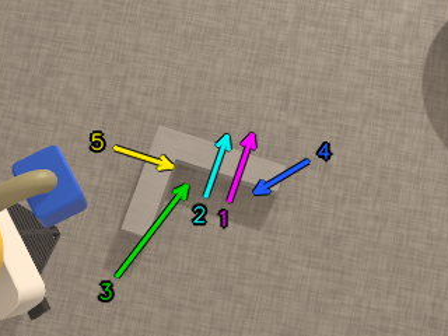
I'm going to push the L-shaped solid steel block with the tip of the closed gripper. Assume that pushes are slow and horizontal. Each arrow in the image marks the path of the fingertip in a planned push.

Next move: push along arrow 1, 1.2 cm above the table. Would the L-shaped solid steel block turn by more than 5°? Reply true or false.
true

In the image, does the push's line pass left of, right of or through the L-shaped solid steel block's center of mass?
Right of it

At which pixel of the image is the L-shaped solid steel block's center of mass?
[192, 173]

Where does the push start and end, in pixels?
From [229, 200] to [252, 135]
